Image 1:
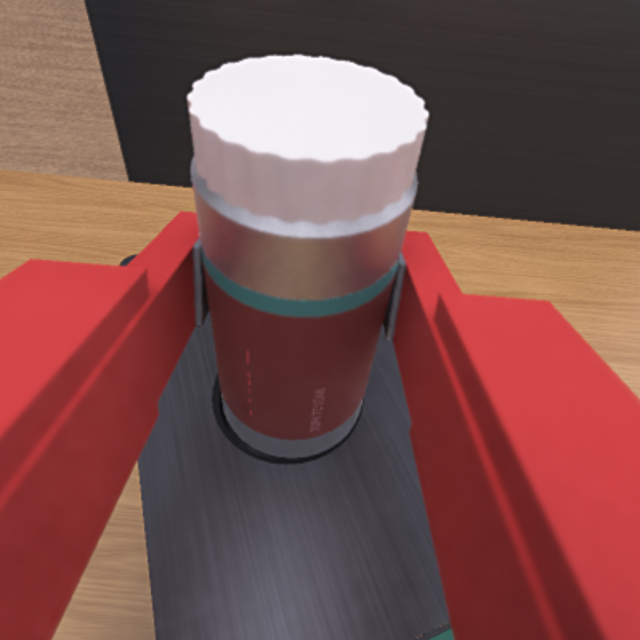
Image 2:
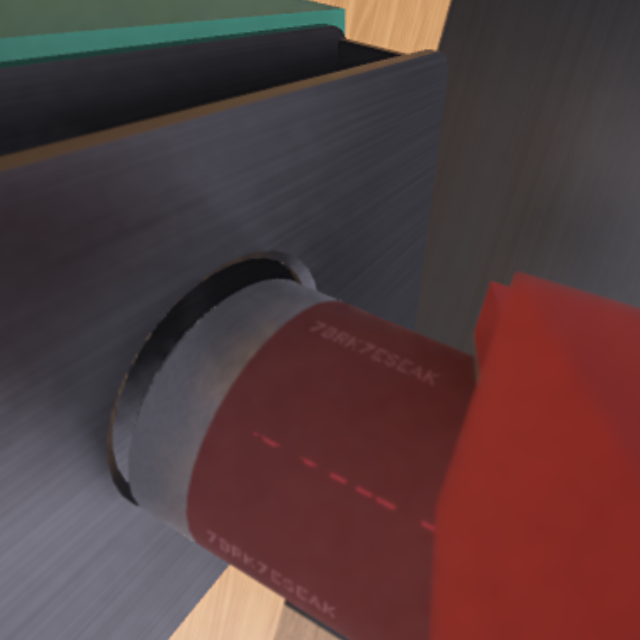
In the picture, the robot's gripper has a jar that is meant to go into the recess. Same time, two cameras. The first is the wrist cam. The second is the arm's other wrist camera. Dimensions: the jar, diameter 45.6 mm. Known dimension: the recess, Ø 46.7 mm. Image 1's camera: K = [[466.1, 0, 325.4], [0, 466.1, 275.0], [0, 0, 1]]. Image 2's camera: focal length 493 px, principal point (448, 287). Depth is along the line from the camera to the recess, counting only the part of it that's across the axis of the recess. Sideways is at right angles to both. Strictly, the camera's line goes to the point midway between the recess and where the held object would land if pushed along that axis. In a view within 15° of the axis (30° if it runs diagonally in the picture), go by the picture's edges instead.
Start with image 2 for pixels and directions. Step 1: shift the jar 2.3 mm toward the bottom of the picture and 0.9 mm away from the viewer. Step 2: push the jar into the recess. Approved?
Not yet. That move goes the wrong way. Move the jar 2.3 mm toward the top of the picture and 0.9 mm away from the viewer. Then guide it straight in.
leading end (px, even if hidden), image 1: (292, 393)
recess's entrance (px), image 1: (288, 390)
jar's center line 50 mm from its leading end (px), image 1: (299, 288)
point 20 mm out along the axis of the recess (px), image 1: (290, 354)
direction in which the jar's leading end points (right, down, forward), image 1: [-0.08, 0.72, 0.69]
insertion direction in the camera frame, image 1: [-0.08, 0.72, 0.69]
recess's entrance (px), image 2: (237, 376)
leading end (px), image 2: (235, 390)
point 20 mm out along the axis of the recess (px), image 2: (325, 420)
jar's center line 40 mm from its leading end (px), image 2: (426, 487)
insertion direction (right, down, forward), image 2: [-0.90, -0.34, 0.26]
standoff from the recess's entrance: 1.7 mm
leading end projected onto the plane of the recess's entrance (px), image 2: (228, 386)
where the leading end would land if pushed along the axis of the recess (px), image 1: (292, 396)
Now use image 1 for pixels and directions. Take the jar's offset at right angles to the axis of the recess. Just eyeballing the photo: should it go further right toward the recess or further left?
It should go further left.
